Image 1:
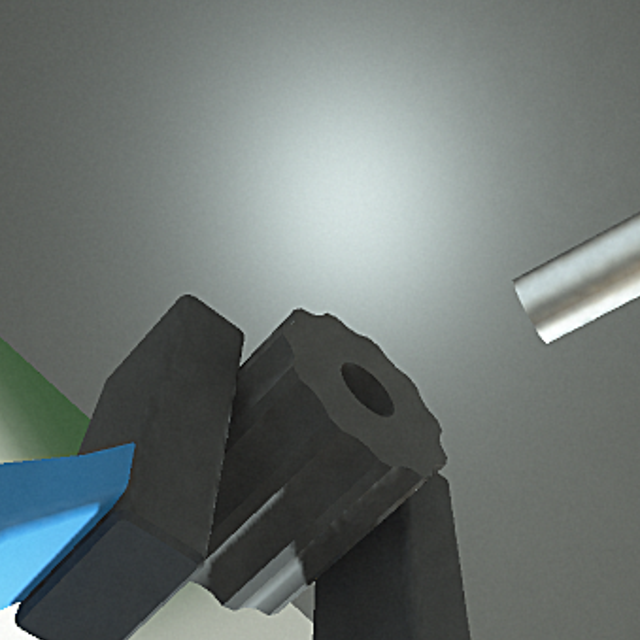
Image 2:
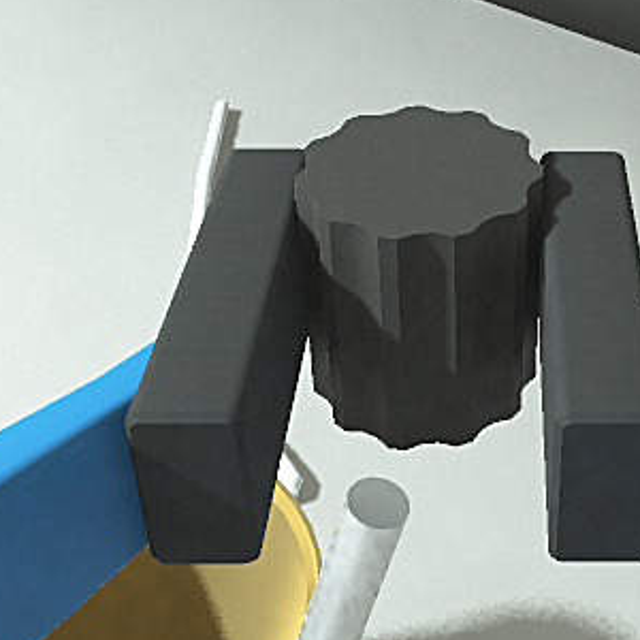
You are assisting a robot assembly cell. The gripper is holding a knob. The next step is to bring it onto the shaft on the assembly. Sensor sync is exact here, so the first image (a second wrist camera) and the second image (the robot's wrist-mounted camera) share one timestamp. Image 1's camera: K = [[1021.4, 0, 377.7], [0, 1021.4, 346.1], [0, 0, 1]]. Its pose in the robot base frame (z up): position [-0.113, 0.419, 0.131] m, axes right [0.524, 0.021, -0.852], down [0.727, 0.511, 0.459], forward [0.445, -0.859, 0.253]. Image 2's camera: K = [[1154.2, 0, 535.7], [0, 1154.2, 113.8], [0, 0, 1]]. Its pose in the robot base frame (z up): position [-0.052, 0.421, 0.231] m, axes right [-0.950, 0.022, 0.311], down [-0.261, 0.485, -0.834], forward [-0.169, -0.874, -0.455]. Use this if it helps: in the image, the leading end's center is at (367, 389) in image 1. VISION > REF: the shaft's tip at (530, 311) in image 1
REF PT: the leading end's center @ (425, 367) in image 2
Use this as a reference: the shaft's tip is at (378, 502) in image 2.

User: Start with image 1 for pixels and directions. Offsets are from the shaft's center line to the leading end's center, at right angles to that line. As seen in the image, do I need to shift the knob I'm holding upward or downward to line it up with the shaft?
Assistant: downward
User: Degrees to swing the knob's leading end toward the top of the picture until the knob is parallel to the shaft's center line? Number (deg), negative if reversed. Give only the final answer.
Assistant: -14.8
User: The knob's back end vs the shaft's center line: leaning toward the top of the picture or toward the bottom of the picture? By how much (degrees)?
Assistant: Down, 14.8°
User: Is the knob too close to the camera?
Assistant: No.
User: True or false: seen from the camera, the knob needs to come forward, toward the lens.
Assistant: True
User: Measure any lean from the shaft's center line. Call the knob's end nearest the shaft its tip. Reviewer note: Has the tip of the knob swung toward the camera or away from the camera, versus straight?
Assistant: The tip has swung 7.5° toward the camera.
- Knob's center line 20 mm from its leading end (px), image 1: (238, 514)
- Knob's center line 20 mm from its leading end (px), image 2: (420, 190)
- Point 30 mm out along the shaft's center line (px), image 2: (463, 271)
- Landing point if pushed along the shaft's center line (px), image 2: (379, 493)
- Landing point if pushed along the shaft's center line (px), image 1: (528, 304)
